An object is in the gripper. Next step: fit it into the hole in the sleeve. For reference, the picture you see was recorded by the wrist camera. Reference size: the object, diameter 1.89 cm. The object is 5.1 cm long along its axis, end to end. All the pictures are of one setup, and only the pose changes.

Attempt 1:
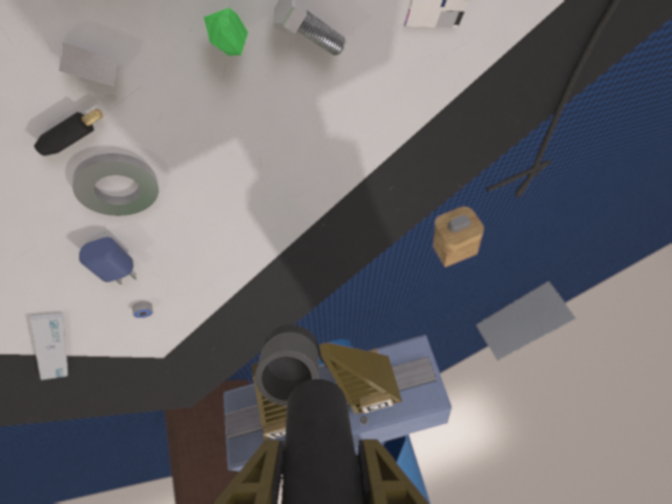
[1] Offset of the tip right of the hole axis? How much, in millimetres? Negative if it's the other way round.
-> 11.2
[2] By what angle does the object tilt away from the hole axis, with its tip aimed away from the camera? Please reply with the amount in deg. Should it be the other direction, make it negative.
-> 1
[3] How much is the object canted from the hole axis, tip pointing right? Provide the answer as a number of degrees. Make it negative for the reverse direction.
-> -3
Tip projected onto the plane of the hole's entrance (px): (317, 358)

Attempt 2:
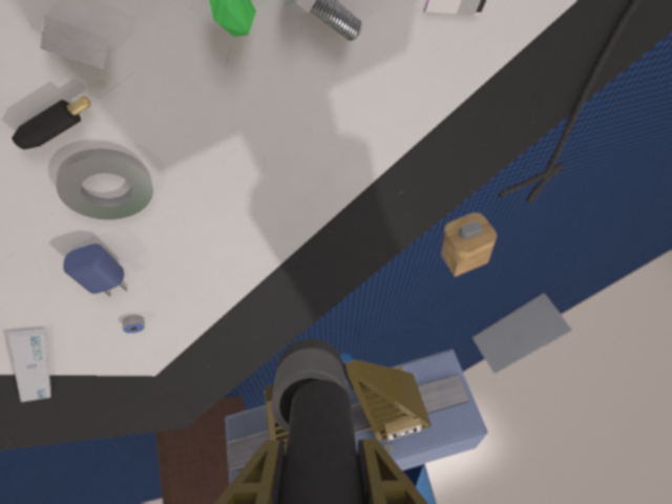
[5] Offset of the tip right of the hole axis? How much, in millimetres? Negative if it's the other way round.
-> 3.7
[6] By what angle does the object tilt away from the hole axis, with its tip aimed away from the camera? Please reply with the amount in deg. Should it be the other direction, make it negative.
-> 0
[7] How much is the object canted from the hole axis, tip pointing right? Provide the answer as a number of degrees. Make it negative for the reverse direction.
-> 1
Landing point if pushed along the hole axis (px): (321, 403)

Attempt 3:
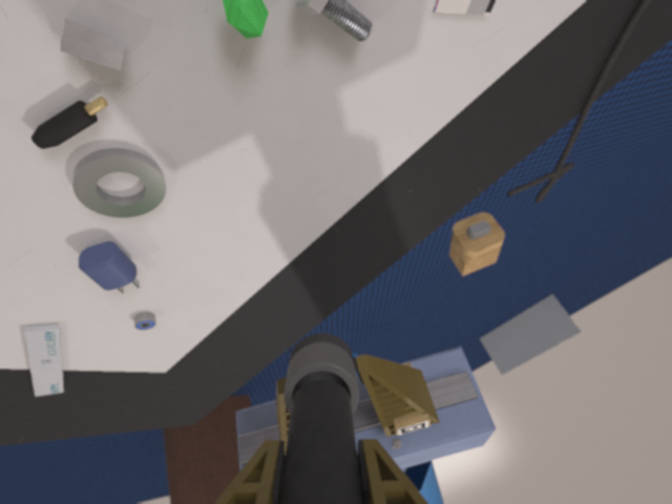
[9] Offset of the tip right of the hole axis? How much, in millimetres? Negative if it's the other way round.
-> 0.0
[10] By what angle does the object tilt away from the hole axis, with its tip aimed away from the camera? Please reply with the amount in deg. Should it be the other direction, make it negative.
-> 0
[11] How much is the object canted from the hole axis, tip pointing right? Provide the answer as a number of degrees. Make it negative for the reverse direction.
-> 0
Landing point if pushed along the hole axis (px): (321, 397)

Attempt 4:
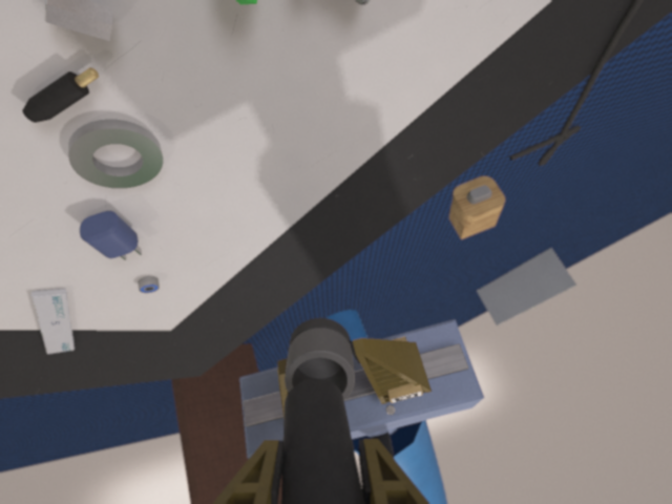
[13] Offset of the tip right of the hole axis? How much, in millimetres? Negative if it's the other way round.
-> -1.7
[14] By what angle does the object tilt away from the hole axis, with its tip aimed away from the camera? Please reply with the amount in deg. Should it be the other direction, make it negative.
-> 6
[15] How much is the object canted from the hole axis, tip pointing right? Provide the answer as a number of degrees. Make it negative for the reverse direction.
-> -4
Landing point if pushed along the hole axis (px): (315, 377)

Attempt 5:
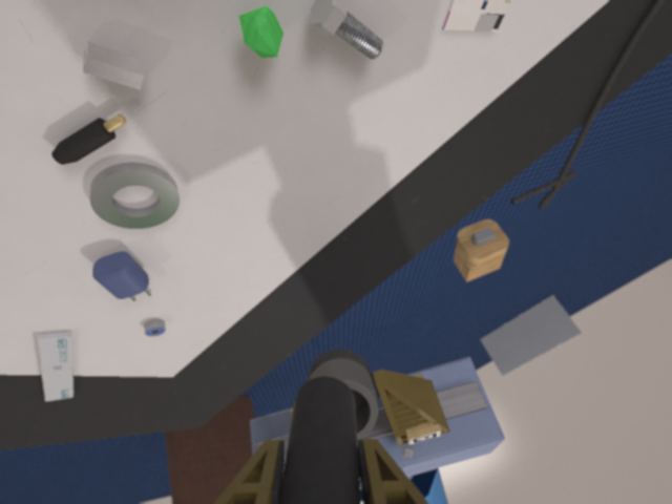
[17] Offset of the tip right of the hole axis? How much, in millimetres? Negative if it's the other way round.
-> -5.4
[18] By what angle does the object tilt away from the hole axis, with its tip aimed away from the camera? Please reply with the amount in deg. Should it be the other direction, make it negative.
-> -3
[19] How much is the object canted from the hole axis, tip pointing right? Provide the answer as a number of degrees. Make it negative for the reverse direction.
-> 2
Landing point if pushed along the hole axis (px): (325, 387)

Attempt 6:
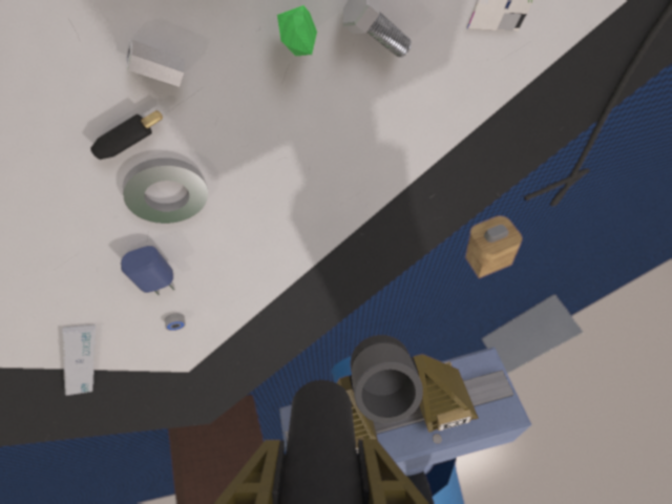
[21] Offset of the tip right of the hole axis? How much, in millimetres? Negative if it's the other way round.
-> -22.9
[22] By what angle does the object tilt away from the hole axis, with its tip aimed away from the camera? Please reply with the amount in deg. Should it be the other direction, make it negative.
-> 0
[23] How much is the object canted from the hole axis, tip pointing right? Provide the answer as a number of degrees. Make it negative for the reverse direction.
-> 0
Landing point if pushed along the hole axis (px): (321, 381)

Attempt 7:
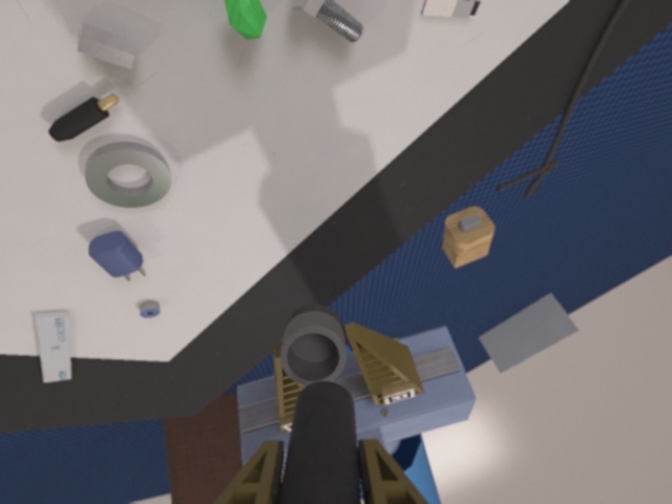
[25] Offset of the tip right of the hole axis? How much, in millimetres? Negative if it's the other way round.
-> 4.3
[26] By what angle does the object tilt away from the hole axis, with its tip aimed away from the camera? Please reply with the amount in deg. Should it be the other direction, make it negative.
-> 1
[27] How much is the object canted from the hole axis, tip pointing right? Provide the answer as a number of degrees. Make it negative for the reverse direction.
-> 2
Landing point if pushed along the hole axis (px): (324, 369)

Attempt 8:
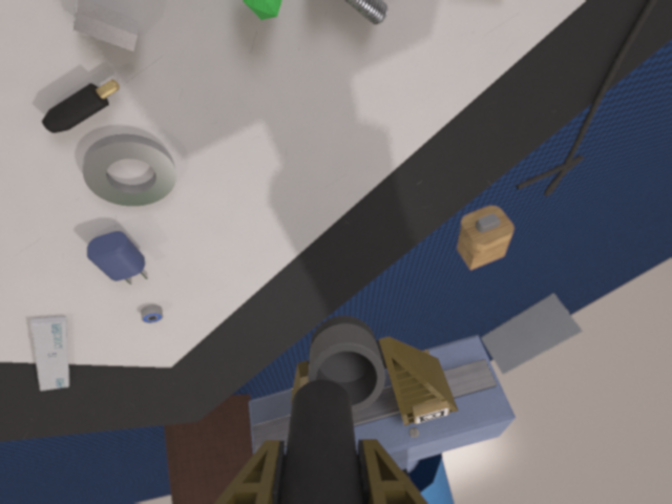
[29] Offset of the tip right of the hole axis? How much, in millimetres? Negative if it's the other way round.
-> -8.4
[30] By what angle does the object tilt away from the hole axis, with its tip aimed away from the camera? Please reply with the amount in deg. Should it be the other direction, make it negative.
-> 0
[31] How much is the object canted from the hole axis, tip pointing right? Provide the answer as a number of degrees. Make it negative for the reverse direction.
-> 0
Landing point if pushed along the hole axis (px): (321, 401)
